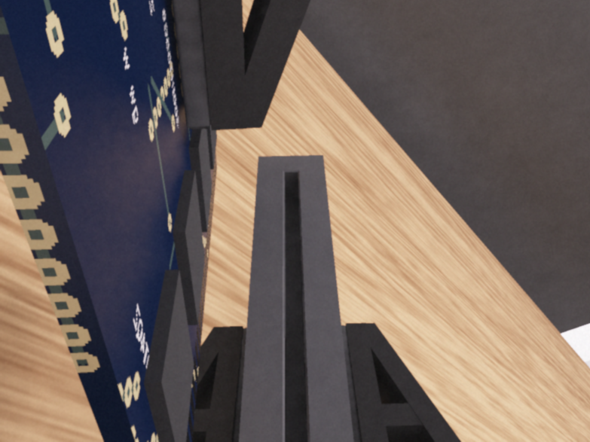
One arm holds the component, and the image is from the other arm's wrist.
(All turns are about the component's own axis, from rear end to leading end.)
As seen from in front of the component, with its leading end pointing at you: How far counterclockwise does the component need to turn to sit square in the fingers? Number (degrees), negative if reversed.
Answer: -5
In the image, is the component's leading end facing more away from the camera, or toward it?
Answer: Away
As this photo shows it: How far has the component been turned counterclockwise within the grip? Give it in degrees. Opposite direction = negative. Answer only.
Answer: -5
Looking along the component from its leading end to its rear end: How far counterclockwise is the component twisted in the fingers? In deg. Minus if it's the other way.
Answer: 5
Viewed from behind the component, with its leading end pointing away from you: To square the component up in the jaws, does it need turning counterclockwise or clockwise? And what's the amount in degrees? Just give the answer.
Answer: Counterclockwise, 5°
